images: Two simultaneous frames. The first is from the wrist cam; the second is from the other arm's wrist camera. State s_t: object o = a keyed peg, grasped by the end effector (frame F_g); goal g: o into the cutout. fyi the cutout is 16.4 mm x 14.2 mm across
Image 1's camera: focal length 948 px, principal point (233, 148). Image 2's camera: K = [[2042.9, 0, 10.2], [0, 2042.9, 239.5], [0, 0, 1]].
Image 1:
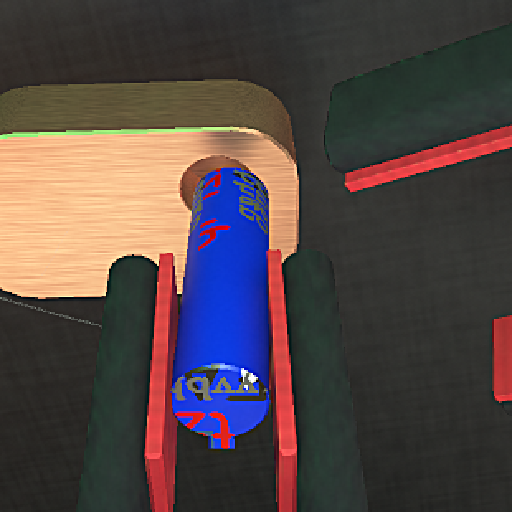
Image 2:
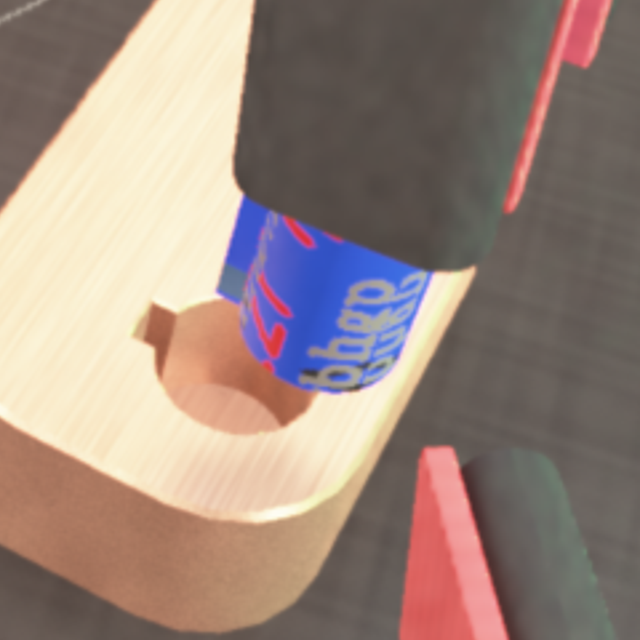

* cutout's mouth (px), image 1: (217, 189)
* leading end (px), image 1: (231, 198)
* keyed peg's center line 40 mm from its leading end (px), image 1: (222, 357)
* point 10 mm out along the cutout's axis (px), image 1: (217, 219)
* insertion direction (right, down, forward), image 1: [-0.01, -0.51, 0.86]
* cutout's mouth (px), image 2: (237, 363)
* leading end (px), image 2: (320, 329)
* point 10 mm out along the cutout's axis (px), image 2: (257, 293)
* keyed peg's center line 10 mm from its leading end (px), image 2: (348, 249)
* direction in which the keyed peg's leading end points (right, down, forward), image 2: [-0.10, 0.64, 0.76]
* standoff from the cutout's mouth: 12.6 mm
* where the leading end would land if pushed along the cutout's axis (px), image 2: (290, 416)
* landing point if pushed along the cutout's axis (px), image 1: (230, 160)

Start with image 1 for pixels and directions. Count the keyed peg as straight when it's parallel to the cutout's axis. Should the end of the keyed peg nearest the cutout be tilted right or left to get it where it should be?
left

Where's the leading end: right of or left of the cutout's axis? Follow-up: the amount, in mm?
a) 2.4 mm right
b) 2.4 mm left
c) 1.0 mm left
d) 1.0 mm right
a

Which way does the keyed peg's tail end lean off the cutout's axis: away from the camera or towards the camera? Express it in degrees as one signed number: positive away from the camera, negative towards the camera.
0

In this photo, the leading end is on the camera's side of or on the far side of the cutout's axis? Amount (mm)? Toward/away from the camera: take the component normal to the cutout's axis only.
camera's side, 6.3 mm

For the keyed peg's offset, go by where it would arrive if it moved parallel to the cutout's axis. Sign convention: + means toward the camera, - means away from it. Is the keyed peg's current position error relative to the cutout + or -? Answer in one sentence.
The error is +.
